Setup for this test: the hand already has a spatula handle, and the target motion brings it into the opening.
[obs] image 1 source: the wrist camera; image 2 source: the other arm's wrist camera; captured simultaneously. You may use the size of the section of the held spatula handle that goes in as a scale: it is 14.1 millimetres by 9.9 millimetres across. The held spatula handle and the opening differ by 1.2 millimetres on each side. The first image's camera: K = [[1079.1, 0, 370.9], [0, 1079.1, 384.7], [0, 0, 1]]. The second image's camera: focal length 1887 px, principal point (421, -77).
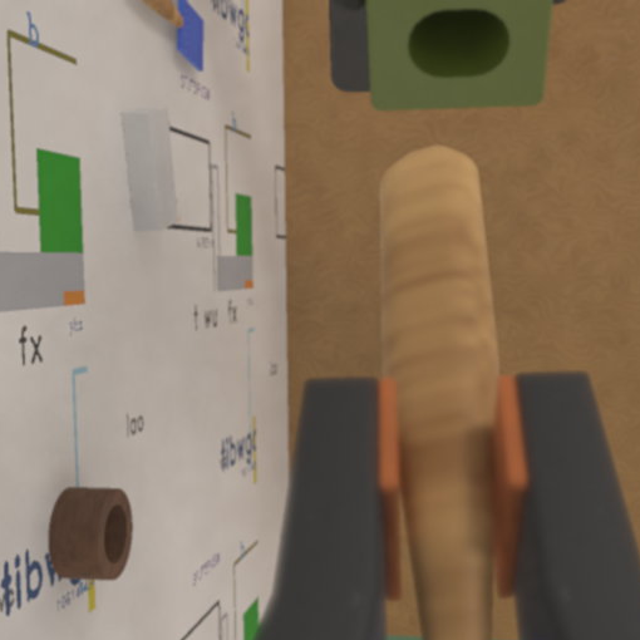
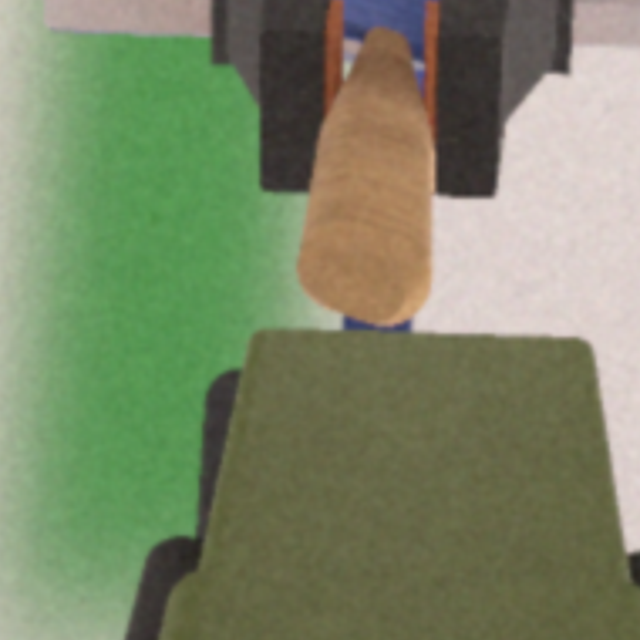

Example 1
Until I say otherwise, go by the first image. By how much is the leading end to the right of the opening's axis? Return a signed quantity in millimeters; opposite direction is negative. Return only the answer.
-6.1

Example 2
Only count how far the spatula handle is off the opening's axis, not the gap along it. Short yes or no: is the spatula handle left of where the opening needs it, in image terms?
Yes

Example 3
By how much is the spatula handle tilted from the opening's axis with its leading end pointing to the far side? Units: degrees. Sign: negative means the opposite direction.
0

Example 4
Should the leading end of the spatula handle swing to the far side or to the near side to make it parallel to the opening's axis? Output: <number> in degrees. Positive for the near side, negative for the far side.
0

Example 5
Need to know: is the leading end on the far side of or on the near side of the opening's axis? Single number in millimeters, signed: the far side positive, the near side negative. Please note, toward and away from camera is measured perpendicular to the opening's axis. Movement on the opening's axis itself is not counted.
0.8

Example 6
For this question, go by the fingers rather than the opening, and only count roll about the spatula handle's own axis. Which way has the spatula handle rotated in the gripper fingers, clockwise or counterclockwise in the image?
Counterclockwise

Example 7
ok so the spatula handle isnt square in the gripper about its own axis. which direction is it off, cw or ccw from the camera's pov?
ccw

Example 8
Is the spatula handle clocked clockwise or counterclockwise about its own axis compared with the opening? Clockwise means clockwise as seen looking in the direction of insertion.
counterclockwise
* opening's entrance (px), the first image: (458, 44)
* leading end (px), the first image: (428, 165)
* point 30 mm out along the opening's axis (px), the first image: (470, 158)
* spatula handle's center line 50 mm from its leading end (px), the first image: (444, 436)
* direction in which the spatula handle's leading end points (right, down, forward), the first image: [0.00, -0.75, 0.66]
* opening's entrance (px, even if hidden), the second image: (418, 463)
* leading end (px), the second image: (362, 292)
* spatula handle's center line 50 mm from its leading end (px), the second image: (379, 114)
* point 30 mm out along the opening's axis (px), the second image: (422, 304)
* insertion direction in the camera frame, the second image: [-0.01, 0.26, -0.97]
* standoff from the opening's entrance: 29.5 mm
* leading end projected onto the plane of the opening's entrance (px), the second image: (347, 447)
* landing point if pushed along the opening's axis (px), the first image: (421, 52)

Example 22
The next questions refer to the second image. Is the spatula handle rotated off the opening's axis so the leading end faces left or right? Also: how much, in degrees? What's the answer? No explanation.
0°
